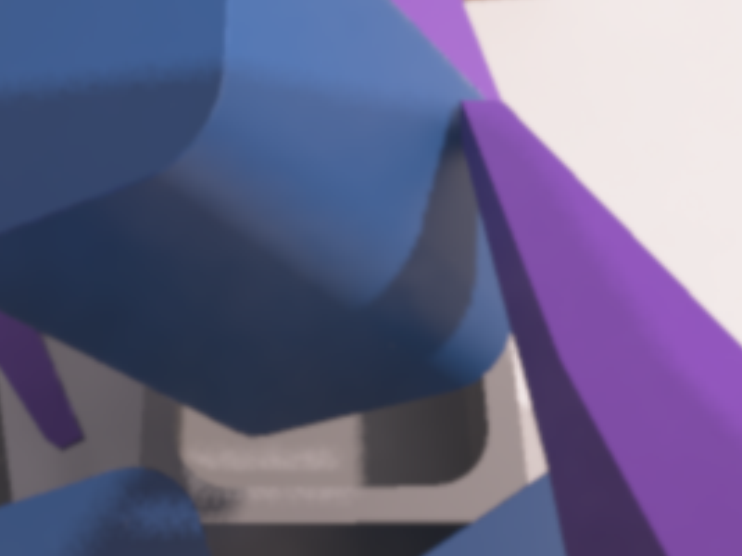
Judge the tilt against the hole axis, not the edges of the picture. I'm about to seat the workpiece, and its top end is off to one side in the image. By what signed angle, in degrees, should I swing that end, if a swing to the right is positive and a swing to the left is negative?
34°
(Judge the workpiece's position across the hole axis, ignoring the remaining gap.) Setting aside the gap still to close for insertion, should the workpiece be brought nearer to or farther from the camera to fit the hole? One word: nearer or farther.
nearer
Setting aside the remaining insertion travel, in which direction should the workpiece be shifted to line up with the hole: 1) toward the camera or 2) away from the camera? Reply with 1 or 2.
1
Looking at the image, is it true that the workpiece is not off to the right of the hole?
No
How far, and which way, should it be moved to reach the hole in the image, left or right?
2.5 mm left
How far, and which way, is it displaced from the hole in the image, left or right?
2.5 mm right
